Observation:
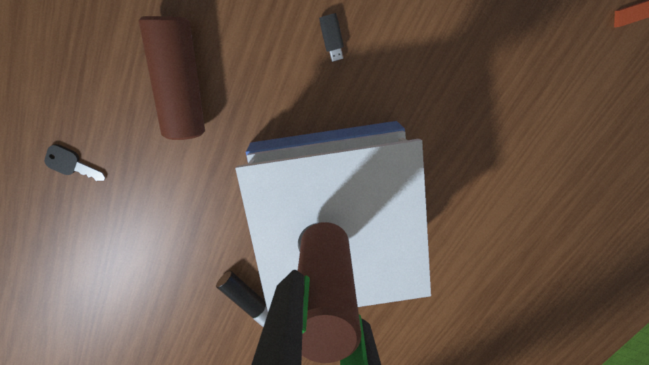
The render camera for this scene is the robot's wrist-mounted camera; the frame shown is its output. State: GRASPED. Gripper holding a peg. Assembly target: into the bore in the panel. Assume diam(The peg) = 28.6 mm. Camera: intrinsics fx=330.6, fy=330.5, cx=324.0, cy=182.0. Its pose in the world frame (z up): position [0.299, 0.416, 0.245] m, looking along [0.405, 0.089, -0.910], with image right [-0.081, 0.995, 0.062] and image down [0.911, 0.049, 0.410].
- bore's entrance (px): [320, 243]
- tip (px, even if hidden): [325, 241]
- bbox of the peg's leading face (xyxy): [304, 223, 345, 259]
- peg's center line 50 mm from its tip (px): [325, 298]
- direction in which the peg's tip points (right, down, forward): [0.00, -0.35, 0.94]
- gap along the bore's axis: 0.85 cm
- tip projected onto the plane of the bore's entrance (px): [324, 235]
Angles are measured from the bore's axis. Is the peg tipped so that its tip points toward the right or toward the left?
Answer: Its tip points toward the right.
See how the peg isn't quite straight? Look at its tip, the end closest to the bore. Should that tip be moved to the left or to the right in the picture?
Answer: Left
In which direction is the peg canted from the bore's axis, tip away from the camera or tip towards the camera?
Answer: towards
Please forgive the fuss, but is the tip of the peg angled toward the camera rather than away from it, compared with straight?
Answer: Yes
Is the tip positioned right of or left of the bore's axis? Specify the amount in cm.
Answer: right, 0.26 cm
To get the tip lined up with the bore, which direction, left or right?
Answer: left
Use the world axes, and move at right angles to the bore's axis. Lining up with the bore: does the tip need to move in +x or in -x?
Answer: +x
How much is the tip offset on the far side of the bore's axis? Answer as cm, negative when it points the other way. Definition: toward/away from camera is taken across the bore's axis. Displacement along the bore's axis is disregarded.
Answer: -0.53
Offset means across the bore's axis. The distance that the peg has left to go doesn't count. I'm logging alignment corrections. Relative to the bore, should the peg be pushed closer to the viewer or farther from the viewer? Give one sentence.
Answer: It should be pushed farther from the viewer.
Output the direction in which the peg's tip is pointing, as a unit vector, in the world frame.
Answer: [0.06, 0.07, -1.00]
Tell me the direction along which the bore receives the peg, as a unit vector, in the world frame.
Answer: [0.13, 0.03, -0.99]
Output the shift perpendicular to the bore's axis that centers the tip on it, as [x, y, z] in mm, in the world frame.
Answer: [5.6, -1.8, 0.7]
